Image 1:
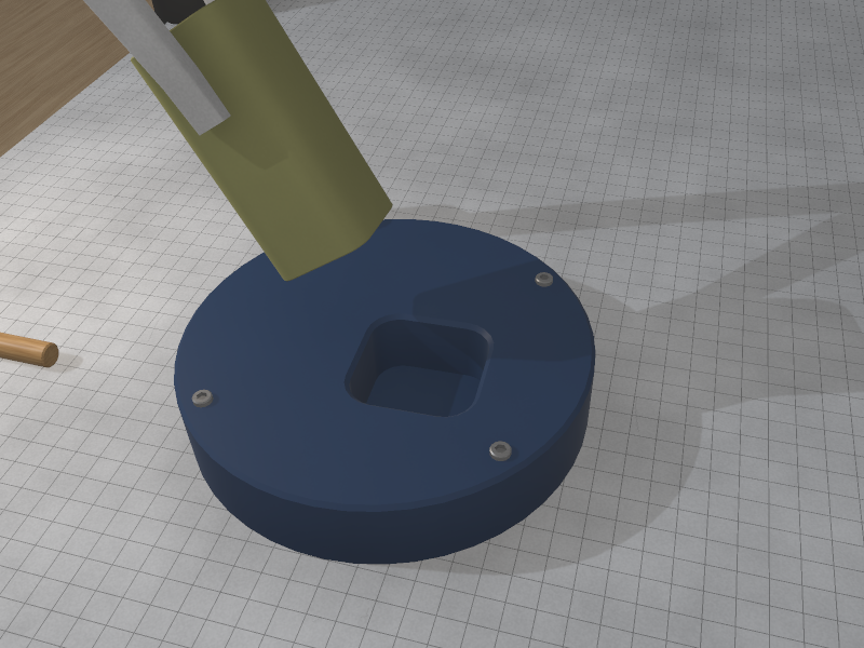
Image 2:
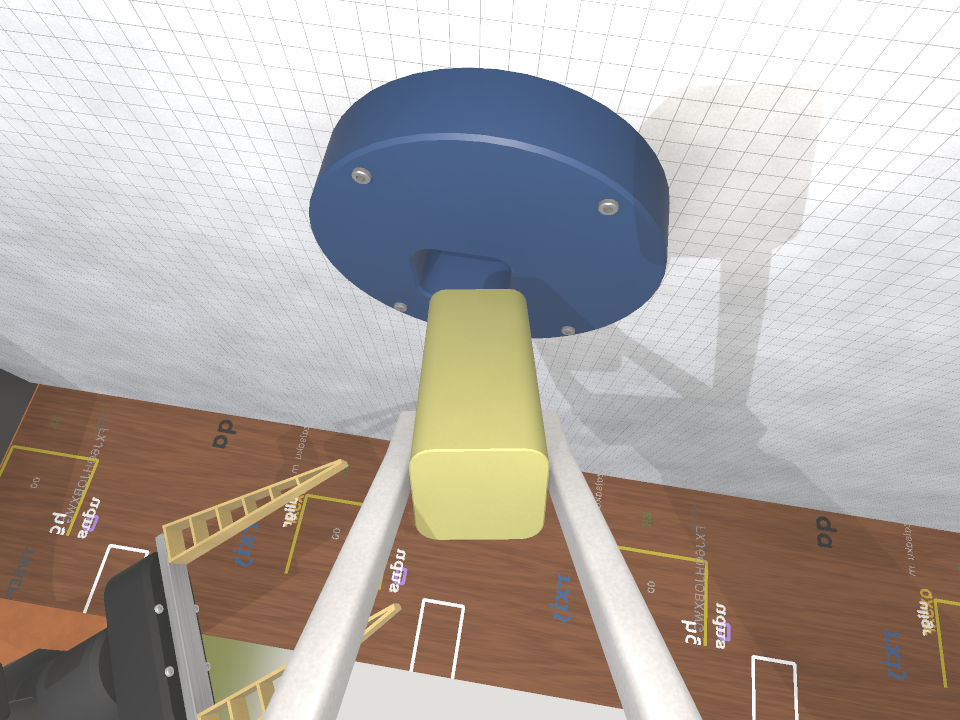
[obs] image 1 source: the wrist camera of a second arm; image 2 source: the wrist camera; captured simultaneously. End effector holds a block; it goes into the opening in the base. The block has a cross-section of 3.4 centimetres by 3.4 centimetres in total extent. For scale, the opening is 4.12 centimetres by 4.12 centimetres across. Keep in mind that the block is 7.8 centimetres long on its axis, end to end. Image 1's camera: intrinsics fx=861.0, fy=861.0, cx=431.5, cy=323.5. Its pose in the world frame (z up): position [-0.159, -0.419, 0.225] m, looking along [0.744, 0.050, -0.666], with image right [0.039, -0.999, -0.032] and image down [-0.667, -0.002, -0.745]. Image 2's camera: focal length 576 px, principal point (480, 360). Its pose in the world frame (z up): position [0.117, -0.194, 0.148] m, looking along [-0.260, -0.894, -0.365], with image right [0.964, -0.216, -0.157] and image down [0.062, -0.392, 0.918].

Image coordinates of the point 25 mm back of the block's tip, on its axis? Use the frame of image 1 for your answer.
(295, 175)
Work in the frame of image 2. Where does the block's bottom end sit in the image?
(478, 330)
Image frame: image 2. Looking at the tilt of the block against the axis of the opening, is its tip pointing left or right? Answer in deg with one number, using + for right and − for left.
-5
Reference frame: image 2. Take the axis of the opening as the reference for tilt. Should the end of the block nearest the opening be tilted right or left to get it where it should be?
right
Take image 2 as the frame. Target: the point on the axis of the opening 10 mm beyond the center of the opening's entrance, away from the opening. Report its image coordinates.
(458, 301)
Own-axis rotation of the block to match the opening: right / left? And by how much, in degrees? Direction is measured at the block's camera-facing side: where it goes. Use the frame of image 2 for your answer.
2° right
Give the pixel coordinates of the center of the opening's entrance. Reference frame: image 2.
(462, 280)
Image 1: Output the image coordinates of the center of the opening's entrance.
(420, 362)
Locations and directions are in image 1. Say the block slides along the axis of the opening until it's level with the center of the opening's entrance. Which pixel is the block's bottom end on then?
(350, 324)
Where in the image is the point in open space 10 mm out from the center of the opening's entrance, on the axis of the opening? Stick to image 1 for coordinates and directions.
(419, 339)
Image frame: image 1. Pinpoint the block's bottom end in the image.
(339, 242)
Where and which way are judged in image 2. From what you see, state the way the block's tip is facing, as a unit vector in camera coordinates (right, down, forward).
[-0.01, -0.59, 0.81]
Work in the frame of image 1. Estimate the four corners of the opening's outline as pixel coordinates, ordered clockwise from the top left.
(378, 312), (494, 329), (468, 418), (340, 396)
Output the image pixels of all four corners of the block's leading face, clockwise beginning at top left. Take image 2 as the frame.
(428, 289), (527, 288), (523, 367), (433, 368)
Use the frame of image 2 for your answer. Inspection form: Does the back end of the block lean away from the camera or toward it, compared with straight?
The back end leans 33° toward the camera.
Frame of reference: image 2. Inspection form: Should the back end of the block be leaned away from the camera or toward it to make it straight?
The back end should be leaned 33° away from the camera.
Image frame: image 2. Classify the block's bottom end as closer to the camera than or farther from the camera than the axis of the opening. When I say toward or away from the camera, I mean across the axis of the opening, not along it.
Closer
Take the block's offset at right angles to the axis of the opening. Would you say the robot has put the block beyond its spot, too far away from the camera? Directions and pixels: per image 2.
No
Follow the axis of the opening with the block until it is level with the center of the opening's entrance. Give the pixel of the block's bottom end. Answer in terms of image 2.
(492, 248)
